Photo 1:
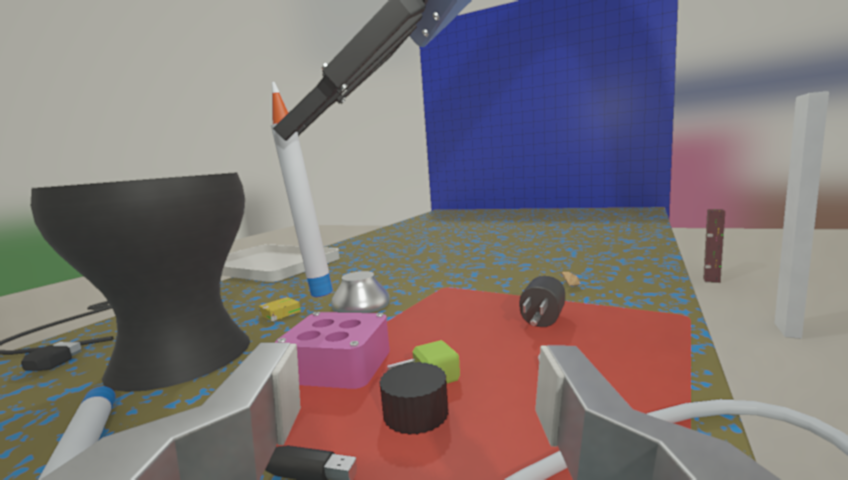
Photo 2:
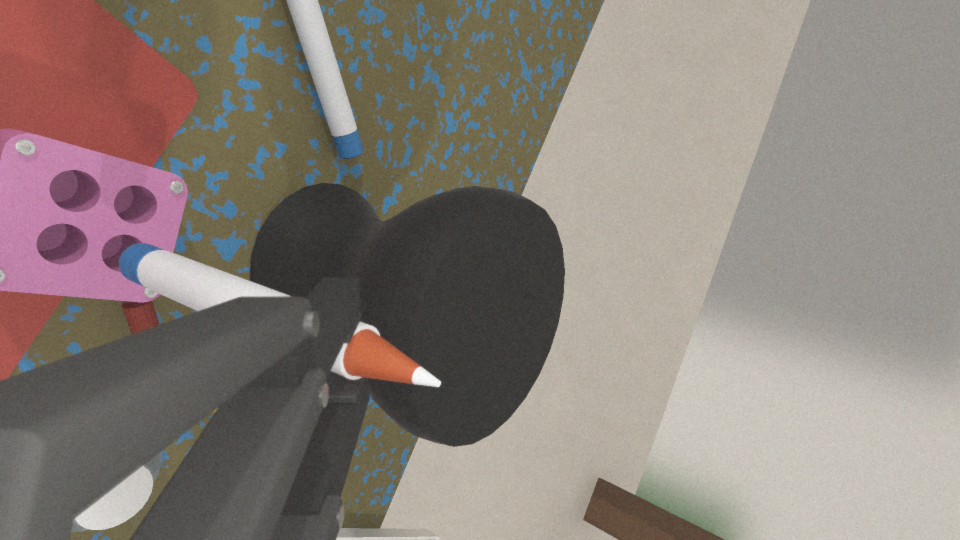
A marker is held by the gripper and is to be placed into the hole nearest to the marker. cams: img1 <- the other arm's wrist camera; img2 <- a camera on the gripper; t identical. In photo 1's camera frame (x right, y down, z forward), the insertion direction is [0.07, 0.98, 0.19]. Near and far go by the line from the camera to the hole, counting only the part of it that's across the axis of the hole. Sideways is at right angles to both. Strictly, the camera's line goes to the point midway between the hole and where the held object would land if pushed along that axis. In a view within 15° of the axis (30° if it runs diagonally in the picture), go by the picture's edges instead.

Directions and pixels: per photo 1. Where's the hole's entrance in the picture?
(323, 323)

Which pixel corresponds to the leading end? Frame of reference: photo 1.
(322, 293)

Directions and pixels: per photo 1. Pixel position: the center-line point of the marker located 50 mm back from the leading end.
(306, 225)

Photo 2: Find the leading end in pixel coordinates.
(139, 262)

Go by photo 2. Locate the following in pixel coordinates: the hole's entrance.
(124, 253)

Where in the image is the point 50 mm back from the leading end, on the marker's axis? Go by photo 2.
(214, 292)

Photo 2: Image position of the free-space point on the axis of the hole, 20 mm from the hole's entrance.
(143, 263)

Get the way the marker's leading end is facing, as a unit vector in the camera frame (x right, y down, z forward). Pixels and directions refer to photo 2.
[-0.84, -0.23, 0.50]

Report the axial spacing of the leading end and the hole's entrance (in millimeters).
23 mm

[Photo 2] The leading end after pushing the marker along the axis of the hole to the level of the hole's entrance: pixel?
(117, 250)

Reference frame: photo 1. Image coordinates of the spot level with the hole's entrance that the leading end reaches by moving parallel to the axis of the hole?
(326, 323)

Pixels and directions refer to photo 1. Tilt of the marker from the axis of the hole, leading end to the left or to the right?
Right

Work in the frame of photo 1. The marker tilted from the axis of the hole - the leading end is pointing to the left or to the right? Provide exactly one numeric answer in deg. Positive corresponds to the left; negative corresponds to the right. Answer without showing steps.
-5.3

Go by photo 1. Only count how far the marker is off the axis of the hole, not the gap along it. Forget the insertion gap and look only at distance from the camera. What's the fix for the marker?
Move it away from the camera.

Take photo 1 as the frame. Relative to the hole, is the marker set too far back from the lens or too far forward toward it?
Too far forward toward the lens, 2 mm.

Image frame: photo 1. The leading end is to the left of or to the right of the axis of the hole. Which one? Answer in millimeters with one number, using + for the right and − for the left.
2

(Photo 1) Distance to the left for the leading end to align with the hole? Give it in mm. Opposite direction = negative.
2

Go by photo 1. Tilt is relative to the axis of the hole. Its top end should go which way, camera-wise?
Toward the camera.

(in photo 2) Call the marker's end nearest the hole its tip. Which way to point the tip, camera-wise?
Away from the camera.
